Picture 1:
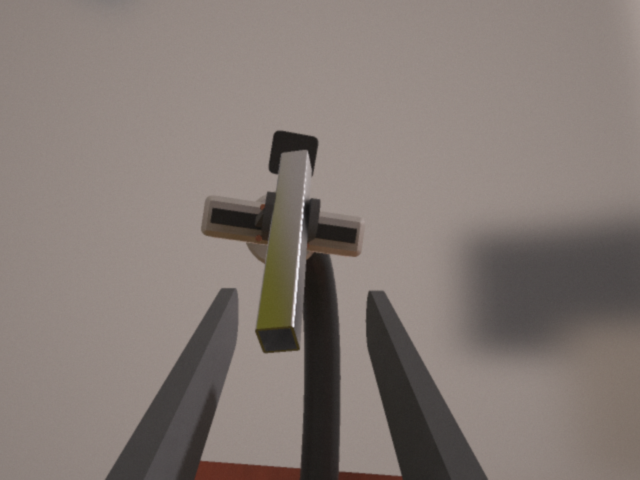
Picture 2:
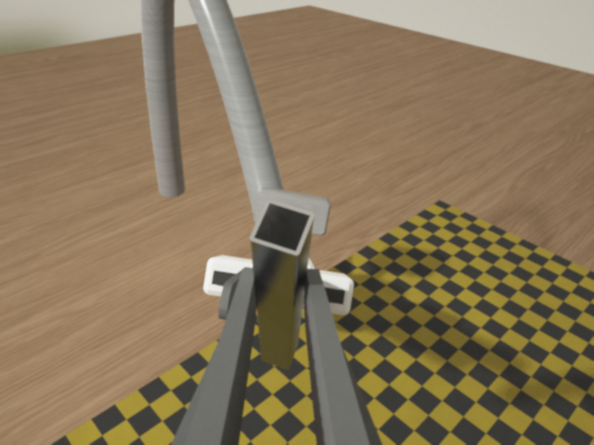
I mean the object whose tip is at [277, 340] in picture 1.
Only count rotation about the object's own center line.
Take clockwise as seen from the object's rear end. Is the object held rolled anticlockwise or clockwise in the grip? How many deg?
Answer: clockwise, 19.0°
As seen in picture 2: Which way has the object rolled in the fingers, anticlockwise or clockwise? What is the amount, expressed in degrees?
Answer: clockwise, 19.0°
